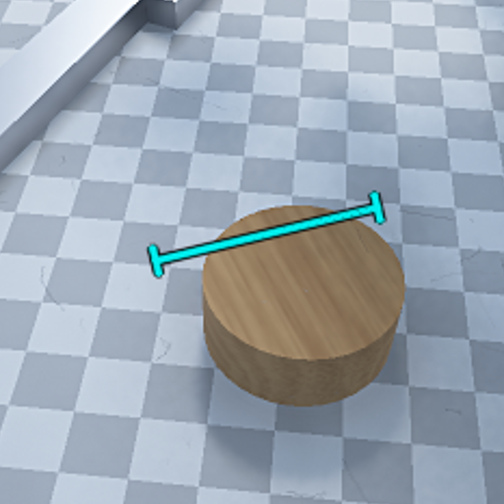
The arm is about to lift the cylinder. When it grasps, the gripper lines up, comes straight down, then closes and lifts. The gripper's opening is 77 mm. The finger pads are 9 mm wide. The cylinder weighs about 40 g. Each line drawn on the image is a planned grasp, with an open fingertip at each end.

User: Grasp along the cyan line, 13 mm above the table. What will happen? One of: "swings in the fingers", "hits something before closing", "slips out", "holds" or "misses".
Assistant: slips out
